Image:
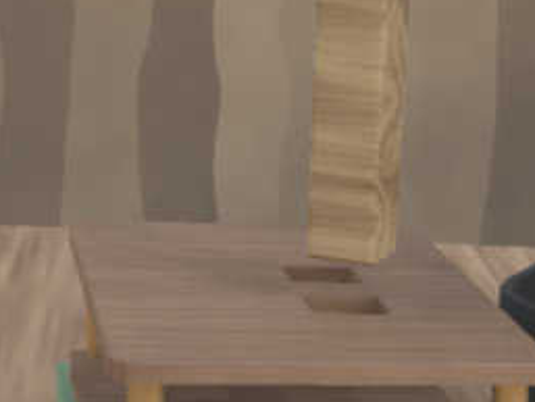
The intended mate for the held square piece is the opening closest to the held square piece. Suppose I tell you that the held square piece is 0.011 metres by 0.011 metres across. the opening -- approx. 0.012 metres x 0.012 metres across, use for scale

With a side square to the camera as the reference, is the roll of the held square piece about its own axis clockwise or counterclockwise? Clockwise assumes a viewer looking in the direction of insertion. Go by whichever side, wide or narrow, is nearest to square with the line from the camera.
Clockwise

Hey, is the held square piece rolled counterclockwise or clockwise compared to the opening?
Clockwise

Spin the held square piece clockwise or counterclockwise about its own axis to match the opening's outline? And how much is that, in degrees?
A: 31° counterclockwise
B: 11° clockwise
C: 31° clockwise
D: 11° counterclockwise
A

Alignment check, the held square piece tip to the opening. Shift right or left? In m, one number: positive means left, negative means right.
0.001

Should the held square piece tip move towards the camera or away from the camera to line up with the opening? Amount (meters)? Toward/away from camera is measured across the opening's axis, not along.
Away, 0.002 m
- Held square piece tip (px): (351, 256)
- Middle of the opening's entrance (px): (345, 304)
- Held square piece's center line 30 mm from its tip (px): (360, 60)
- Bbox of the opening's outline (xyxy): [301, 295, 391, 314]
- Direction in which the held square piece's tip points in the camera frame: [-0.09, 0.95, 0.31]
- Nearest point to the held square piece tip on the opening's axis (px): (348, 254)
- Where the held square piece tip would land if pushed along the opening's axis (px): (349, 307)
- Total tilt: 0°
